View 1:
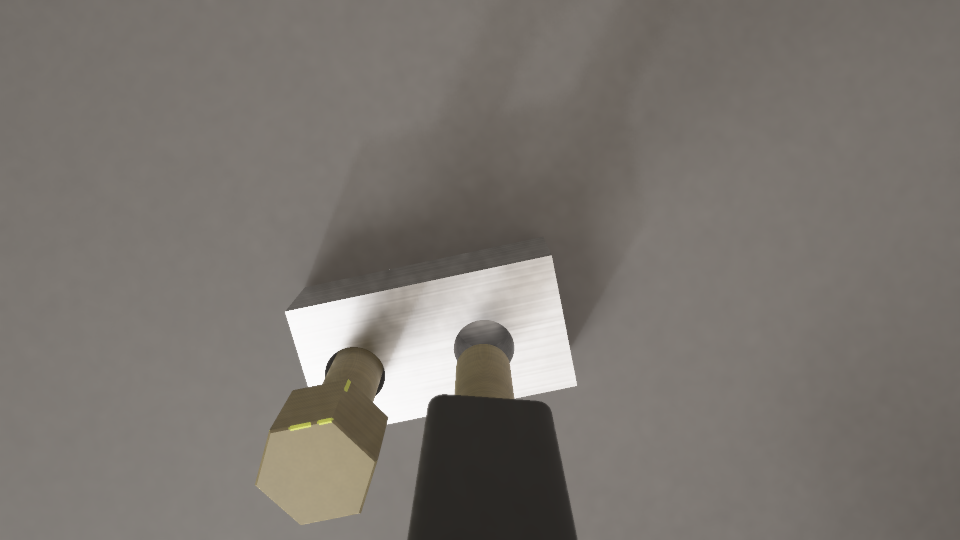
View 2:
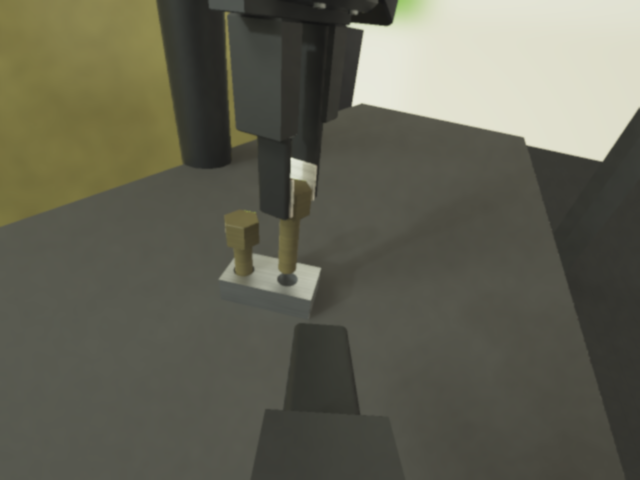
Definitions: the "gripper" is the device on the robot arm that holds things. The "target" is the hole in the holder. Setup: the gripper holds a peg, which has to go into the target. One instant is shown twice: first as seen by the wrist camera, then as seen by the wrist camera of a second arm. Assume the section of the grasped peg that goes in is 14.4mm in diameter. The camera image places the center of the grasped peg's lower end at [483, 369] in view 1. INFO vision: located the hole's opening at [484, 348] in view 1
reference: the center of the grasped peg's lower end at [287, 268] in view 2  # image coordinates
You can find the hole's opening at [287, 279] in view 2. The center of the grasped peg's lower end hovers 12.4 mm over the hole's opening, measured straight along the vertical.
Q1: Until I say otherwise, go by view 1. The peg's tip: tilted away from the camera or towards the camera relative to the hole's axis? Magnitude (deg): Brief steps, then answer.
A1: If it were straight, the peg would be seen about 24° from end-on
It's seen about 24° from end-on
Its back end leans 24 - 24 = 0°
=> 0 degrees
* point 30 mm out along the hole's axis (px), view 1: [486, 396]
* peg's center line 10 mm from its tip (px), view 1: [483, 385]
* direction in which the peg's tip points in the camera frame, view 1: [-0.01, -0.26, 0.97]
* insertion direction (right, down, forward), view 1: [-0.01, -0.26, 0.97]
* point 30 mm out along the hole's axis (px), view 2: [289, 250]
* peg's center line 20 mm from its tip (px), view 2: [288, 247]
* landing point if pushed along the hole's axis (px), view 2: [286, 279]
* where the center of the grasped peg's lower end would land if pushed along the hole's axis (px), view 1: [482, 351]
